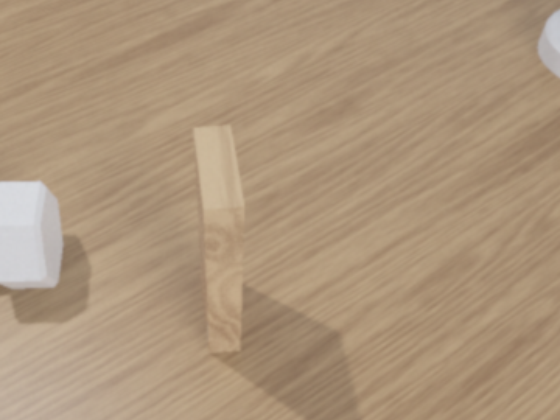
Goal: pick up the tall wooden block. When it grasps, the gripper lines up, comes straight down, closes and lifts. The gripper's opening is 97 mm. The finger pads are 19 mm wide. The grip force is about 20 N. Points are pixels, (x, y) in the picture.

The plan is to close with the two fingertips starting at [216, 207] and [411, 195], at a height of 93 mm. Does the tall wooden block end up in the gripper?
No.
